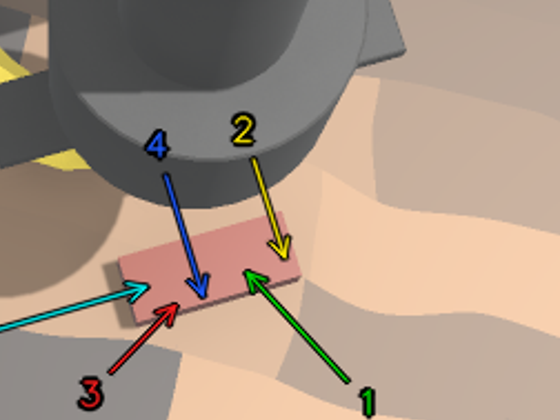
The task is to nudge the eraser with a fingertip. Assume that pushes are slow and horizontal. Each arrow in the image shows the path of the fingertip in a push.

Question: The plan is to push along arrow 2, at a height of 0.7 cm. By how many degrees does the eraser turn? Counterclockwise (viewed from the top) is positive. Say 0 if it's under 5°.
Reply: -27
